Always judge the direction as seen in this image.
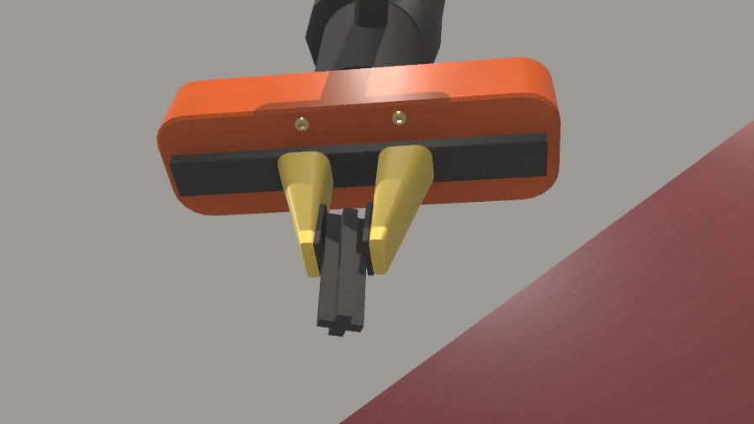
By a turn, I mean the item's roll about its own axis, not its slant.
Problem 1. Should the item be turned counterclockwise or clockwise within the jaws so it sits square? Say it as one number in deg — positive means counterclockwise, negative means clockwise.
+21
